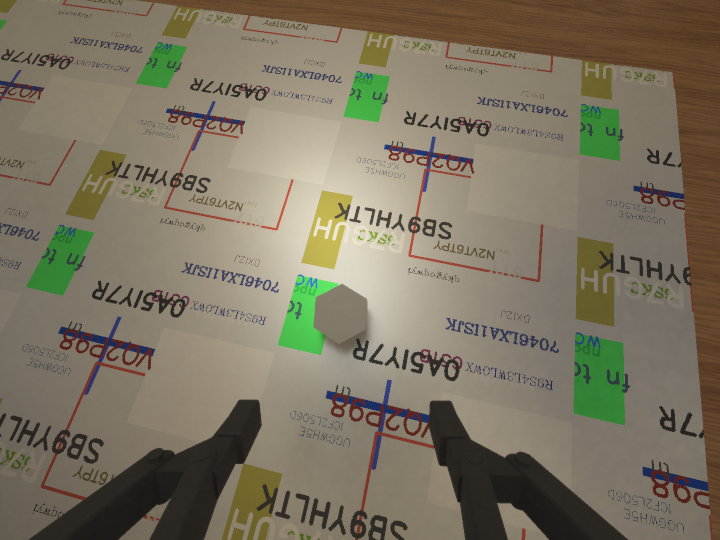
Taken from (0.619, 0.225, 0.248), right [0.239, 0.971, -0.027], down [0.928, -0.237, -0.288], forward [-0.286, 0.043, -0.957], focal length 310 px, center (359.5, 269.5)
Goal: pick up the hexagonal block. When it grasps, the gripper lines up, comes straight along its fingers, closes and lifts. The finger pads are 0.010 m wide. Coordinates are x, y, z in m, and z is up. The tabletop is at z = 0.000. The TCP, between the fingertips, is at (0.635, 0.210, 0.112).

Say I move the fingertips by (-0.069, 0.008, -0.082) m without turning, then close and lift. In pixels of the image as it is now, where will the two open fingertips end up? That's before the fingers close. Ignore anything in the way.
(296, 292) and (390, 291)

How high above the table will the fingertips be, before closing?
0.030 m

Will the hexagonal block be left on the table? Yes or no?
No

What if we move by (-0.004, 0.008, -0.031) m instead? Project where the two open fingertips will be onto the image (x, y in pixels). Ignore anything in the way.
(295, 390) and (430, 390)

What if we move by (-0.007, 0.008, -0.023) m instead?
(290, 386) and (431, 386)

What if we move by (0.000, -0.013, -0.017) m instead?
(245, 414) and (394, 415)

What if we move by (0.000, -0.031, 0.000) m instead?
(185, 432) and (354, 434)
